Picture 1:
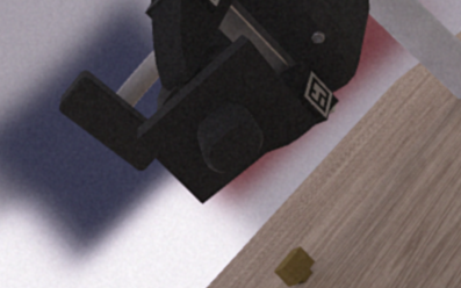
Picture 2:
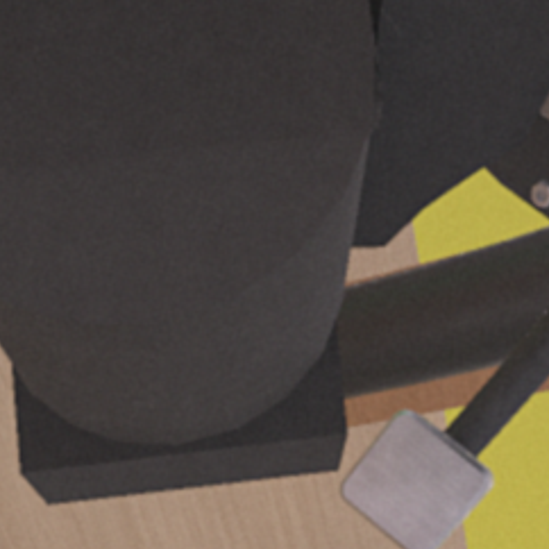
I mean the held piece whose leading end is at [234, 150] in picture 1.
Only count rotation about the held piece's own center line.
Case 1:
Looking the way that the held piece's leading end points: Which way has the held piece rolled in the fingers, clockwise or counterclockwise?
counterclockwise
